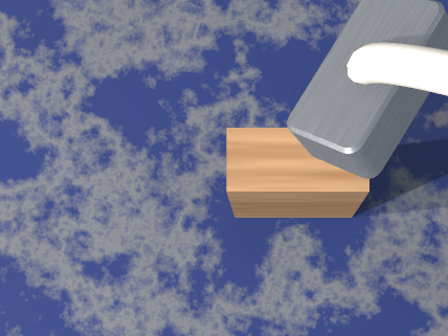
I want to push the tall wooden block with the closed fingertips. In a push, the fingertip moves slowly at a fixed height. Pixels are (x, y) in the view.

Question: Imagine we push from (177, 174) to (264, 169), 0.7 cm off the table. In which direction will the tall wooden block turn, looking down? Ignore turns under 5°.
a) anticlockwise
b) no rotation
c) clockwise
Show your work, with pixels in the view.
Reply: In the view, it goes mostly right.
The center of mass is at (295, 177). Projected to the push's height, it's at (293, 189).
The push's line passes above the center of mass.
Pushing right, above the center of mass, turns it clockwise.
Answer: c
